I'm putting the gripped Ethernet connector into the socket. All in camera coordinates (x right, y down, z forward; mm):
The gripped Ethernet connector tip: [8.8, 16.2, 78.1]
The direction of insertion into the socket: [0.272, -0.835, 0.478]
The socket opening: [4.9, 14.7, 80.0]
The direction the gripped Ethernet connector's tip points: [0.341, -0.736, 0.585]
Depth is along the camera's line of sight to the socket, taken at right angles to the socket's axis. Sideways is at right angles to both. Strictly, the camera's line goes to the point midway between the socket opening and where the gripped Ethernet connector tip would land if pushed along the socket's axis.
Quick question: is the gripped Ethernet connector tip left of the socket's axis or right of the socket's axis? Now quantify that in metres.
0.004 m right

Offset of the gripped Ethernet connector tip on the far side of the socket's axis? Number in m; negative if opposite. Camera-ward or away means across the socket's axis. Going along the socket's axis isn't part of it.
-0.001

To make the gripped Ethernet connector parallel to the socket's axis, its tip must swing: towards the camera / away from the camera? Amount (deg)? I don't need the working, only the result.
8° towards

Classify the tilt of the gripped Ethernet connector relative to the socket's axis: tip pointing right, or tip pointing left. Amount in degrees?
4° right
